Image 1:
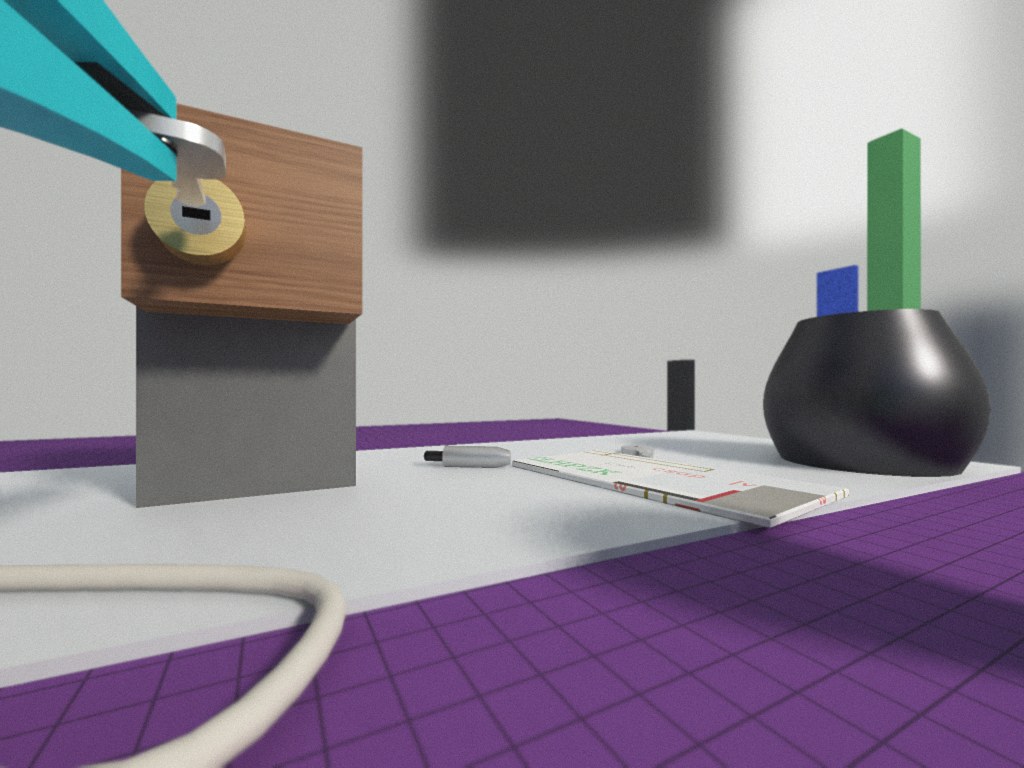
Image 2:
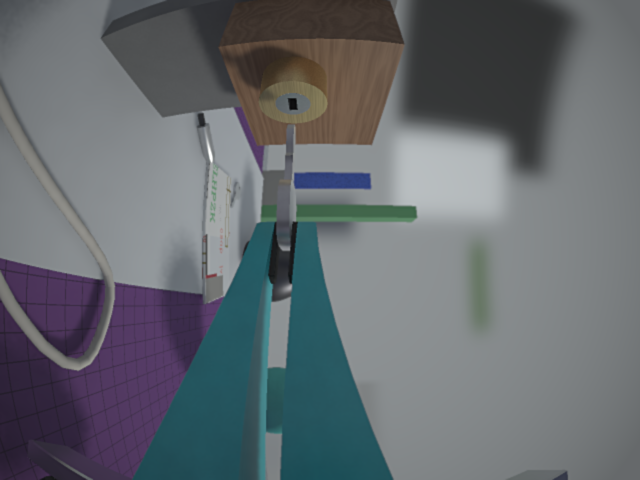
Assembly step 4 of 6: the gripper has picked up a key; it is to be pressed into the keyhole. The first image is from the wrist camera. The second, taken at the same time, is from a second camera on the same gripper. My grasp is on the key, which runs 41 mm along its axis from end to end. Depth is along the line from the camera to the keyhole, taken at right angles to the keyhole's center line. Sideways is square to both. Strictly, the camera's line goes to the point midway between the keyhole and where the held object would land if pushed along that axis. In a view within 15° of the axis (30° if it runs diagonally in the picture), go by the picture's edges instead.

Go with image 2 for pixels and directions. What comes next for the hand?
It's lined up and straight, so push it straight in.
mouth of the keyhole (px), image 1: [196, 213]
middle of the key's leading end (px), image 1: [192, 201]
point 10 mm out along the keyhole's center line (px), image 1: [191, 200]
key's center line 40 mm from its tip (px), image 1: [162, 127]
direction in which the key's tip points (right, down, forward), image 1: [-0.47, 0.00, 0.88]
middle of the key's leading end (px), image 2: [291, 126]
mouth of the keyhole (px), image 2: [292, 104]
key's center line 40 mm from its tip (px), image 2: [286, 245]
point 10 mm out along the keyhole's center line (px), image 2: [291, 127]
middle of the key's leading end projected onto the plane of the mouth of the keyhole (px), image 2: [292, 104]
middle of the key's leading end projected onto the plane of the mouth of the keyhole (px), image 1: [197, 213]
